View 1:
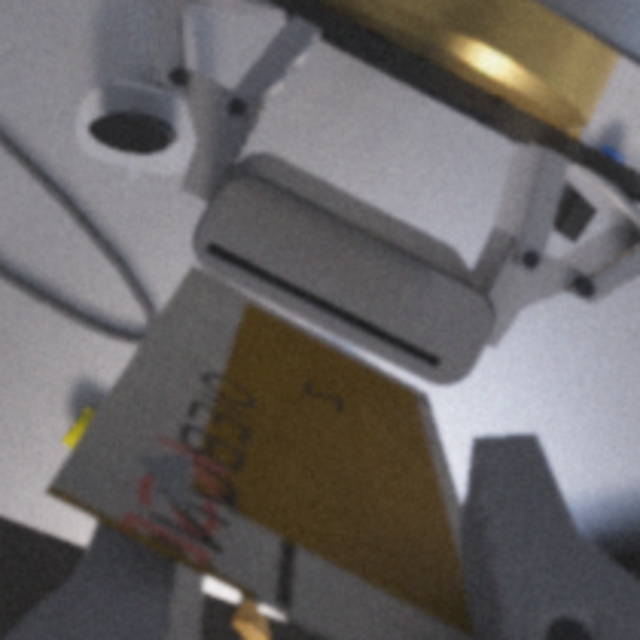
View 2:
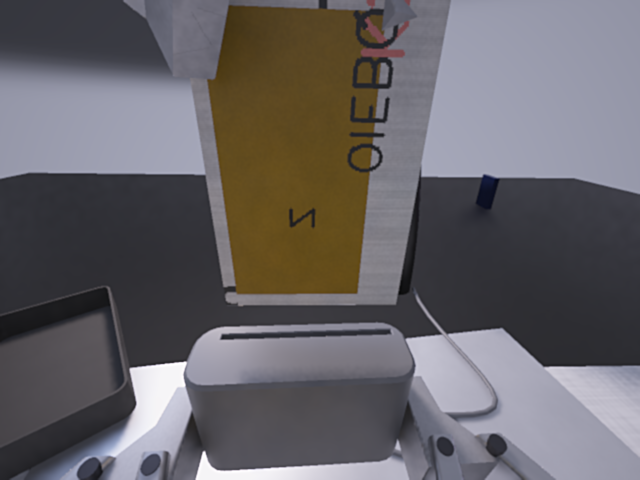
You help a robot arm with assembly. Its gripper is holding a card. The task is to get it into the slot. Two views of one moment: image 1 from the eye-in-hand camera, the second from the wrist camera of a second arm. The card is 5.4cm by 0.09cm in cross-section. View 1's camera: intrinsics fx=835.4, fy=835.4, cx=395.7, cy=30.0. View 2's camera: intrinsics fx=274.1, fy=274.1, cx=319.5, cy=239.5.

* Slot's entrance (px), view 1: (324, 304)
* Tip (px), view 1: (310, 330)
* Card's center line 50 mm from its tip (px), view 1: (303, 446)
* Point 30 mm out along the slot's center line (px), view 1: (323, 355)
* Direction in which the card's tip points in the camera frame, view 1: [-0.08, 0.03, 1.00]
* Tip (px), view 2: (312, 304)
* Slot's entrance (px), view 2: (308, 334)
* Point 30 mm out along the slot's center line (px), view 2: (308, 253)
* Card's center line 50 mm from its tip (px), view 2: (314, 139)
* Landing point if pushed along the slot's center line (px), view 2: (311, 326)
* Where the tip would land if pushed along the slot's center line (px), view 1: (311, 316)

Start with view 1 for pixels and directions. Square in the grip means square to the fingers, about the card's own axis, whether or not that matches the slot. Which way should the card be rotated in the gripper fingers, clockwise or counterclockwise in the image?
Counterclockwise

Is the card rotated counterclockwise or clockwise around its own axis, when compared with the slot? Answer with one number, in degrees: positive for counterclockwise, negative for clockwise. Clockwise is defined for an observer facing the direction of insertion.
-2

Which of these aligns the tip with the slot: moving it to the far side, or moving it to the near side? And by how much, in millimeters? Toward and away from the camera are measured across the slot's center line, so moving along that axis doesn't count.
Near side, 2.4 mm

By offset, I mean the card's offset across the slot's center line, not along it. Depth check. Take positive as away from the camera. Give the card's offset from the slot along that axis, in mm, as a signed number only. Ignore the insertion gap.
+2.4

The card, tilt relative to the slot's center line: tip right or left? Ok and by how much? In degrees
0°

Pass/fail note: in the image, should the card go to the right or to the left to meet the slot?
To the right

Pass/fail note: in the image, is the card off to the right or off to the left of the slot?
Off to the left
